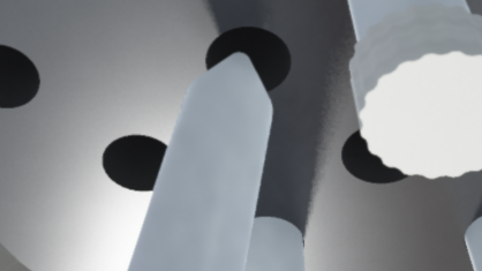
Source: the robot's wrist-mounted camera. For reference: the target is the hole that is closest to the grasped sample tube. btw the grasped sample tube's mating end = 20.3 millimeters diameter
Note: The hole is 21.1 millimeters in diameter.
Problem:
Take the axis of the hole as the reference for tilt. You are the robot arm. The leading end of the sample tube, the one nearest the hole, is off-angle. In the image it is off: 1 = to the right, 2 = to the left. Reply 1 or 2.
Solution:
1
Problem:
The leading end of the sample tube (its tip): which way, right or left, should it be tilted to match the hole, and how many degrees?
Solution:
Left, 8.7°
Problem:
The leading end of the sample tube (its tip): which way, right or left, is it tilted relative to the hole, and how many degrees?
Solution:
Right, 8.7°
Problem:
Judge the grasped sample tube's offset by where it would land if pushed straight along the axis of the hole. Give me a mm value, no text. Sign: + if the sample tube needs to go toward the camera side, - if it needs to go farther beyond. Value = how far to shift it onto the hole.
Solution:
-0.6
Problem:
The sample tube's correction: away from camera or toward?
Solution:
Away from the camera.
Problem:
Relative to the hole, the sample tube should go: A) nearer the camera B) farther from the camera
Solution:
B
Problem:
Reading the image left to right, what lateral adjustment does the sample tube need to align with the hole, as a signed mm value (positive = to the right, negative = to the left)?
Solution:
+2.0 mm
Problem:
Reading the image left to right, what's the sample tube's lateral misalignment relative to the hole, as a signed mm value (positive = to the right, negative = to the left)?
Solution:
-2.0 mm
